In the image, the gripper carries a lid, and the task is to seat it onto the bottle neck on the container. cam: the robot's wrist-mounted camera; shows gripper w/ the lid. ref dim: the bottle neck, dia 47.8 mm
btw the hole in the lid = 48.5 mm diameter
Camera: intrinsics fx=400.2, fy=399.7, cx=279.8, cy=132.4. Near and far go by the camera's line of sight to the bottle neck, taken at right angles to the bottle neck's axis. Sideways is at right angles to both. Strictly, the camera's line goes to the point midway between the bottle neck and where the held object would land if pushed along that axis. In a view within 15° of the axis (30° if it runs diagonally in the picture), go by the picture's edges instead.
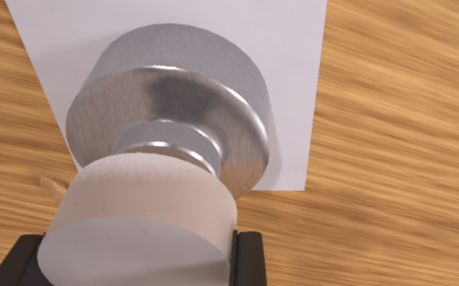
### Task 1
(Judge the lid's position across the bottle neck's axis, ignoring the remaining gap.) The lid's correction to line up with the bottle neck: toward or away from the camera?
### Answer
Away
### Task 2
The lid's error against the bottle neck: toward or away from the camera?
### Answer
Toward
